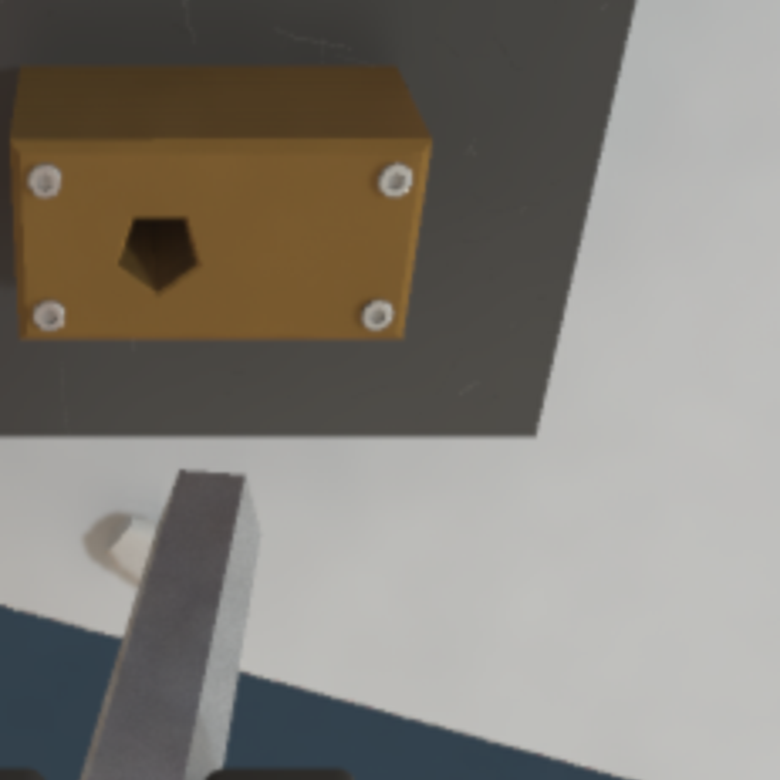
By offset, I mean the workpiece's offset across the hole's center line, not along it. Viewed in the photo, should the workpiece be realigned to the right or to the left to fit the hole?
Left

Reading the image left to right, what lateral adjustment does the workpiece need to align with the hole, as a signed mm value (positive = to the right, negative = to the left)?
-4 mm

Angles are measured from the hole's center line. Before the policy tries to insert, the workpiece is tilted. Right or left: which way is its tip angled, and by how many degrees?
Right, 9 degrees

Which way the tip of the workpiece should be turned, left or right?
It should be turned to the left.

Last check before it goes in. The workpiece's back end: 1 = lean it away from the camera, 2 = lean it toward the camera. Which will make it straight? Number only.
1

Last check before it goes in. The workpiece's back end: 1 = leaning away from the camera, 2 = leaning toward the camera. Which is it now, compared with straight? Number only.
2

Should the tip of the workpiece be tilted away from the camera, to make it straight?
No
